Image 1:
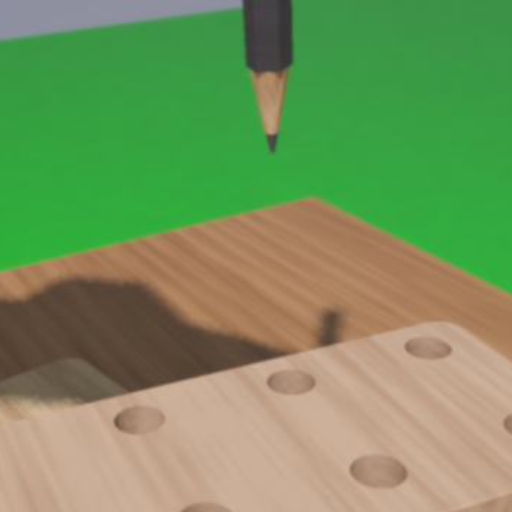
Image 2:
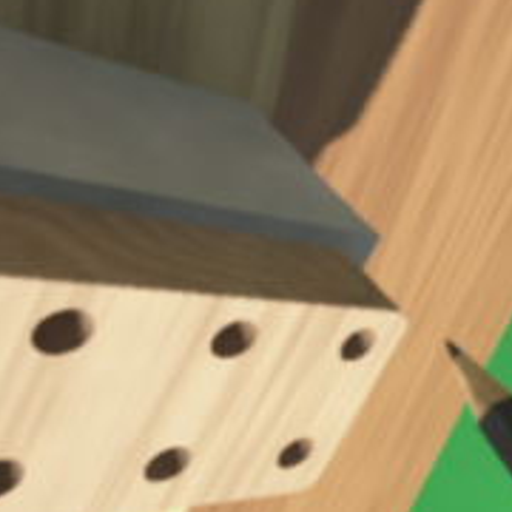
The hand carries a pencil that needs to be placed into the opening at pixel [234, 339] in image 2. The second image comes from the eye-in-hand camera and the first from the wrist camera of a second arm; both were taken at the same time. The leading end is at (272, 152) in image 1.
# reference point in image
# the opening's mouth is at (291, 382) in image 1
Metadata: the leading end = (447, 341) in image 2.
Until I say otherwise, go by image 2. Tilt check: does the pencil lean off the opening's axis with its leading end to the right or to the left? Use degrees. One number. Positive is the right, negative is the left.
6
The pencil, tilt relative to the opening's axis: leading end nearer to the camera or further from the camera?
Further
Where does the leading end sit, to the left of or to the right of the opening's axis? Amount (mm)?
Right, 30.2 mm
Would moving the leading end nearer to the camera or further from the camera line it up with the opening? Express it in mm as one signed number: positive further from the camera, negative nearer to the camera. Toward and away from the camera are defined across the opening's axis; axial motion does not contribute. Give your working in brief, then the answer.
Image 2: leading end at (447, 341), opening at (234, 339)
Image 1: leading end at (272, 152), opening at (291, 382)
Let g be the gap along the axis, d the offset away from image 2's camera, and s the offset to the right in image 2
s ≈ 30.2 mm
In image 2 it looks 21.6 mm out along the axis: 0.74 g + 0.66 d - 0.07 s = 21.6
In image 1 it looks -5.2 mm across the axis (right is positive): 1.0 d + 0.09 s = -5.2
Solving: g = 39.1 mm, d = -7.9 mm
So: 7.9
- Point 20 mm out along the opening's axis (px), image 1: (293, 295)
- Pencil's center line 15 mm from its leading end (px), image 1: (270, 84)
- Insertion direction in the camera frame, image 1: [0.04, 0.87, 0.49]
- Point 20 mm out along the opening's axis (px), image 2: (280, 402)
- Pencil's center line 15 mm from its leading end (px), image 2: (488, 398)
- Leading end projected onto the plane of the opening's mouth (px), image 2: (338, 226)
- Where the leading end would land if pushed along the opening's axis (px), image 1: (270, 313)
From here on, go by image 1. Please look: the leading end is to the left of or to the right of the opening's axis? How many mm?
Left, 4.8 mm
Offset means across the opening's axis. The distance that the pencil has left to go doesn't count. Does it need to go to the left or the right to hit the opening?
right
